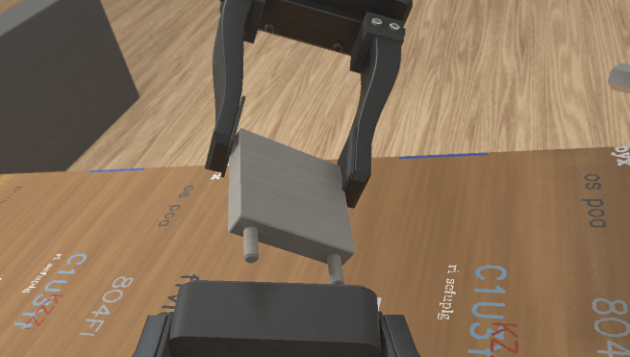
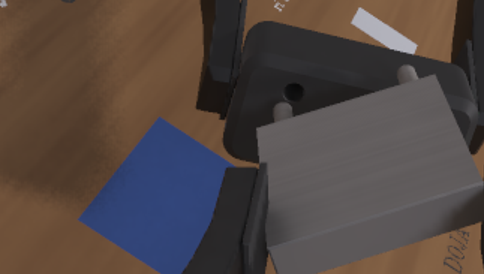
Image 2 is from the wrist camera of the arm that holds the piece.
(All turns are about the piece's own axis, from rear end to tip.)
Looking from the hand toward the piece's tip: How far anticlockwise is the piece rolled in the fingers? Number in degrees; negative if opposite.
14
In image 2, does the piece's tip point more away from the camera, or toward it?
Away
